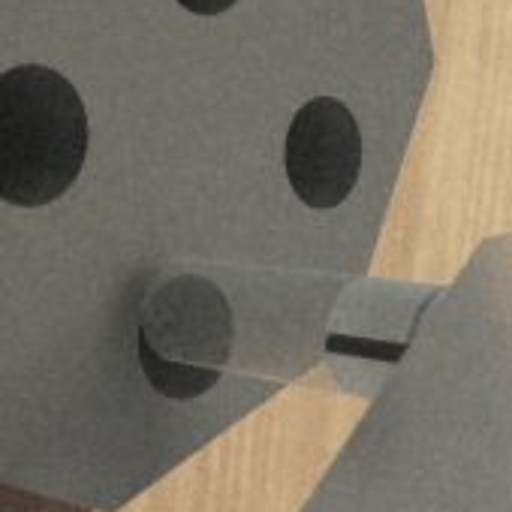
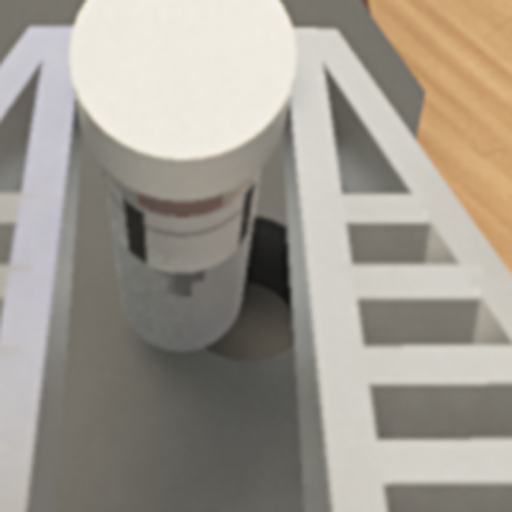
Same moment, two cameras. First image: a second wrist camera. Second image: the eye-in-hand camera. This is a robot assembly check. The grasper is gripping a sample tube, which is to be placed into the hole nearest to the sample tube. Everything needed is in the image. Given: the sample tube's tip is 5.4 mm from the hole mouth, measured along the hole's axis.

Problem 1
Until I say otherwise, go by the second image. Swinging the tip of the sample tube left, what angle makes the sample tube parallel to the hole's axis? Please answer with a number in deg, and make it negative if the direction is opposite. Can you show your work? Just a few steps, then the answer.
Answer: Tip at (181, 293)
50 mm back along its center line: (182, 137)
If it were straight, that would be at (182, 137)
The difference has a component of 0.0 px left
At about 12.18 px/mm, that's 0.0 / 12.18 = 0.0 mm
Its back end leans asin(0.0 / 50) = 0° that way
=> 0
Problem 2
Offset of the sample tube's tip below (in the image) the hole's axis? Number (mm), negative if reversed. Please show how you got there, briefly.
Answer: Tip at (181, 293), hole at (247, 286)
Gap along the axis ≈ 5.4 mm
Pushed straight in, it lands at (181, 305)
Its miss has a component of 19.8 px down in the image
Scale that way ≈ 8.49 px/mm
Offset = 19.8 / 8.49 = 2.3 mm
=> 2.3
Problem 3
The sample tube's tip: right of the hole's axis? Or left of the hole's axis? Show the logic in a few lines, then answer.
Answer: Tip at (181, 293), hole at (247, 286)
Gap along the axis ≈ 5.4 mm
Pushed straight in, it lands at (181, 305)
Its miss has a component of 65.6 px left
Scale that way ≈ 8.64 px/mm
Offset = 65.6 / 8.64 = 7.6 mm
=> Left
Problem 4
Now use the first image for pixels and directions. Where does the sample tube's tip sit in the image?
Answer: (177, 308)
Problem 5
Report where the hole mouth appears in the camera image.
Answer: (186, 337)
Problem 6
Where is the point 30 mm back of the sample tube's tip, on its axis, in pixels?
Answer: (344, 334)
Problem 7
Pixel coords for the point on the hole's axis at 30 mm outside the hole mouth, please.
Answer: (345, 365)
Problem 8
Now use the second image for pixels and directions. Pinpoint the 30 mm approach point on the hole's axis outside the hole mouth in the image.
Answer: (259, 207)
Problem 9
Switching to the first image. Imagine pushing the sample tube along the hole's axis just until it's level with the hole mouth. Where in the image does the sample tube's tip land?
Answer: (151, 304)
